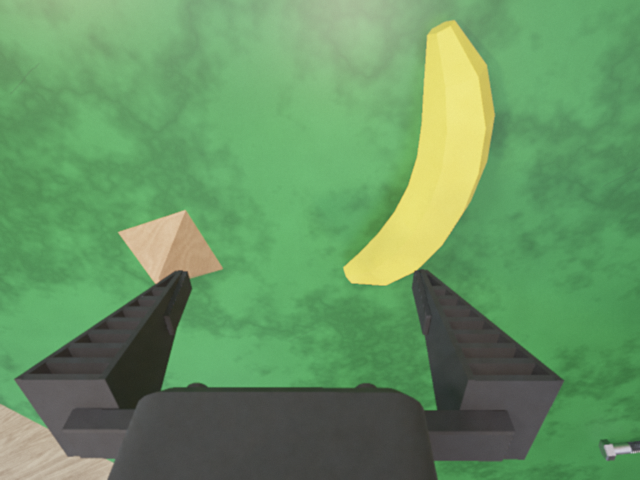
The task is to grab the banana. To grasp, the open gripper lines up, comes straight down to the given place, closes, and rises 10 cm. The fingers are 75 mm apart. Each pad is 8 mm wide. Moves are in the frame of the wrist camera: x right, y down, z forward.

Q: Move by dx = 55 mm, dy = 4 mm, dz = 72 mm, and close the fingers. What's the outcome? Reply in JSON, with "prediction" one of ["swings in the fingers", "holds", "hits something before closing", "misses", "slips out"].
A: {"prediction": "slips out"}

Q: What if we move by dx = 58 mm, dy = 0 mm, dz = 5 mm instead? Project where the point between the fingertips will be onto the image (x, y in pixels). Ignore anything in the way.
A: (467, 277)

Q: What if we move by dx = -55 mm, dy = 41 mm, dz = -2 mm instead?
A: (134, 403)
